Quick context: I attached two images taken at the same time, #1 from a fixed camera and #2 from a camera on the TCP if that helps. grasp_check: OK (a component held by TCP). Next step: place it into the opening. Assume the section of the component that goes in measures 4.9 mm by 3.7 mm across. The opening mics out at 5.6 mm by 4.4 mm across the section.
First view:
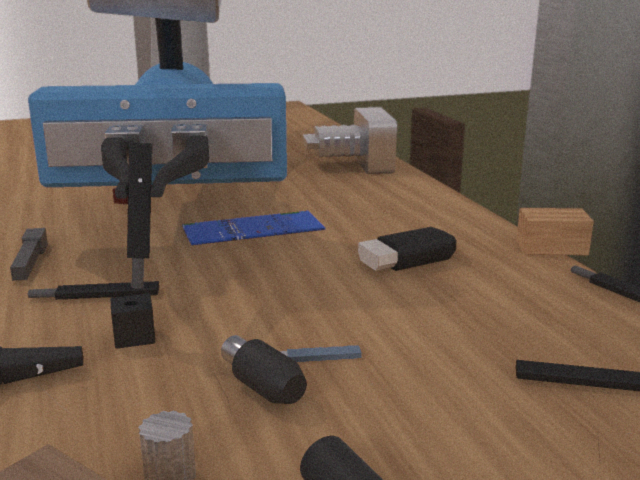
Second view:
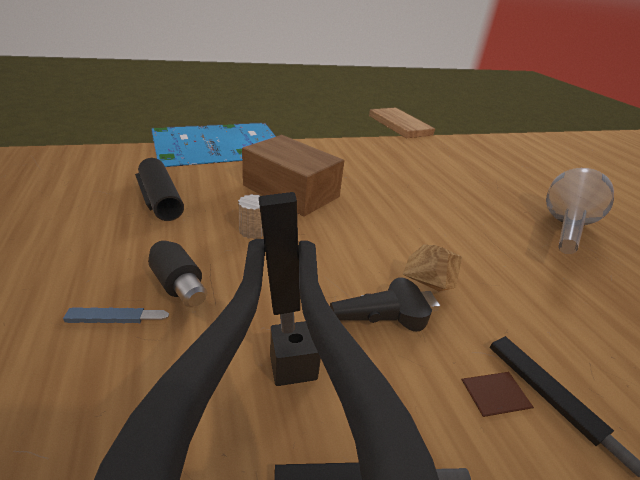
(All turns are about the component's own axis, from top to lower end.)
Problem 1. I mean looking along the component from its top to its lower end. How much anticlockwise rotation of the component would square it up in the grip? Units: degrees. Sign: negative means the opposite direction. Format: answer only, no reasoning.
-10.3
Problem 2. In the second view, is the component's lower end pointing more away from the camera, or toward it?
away
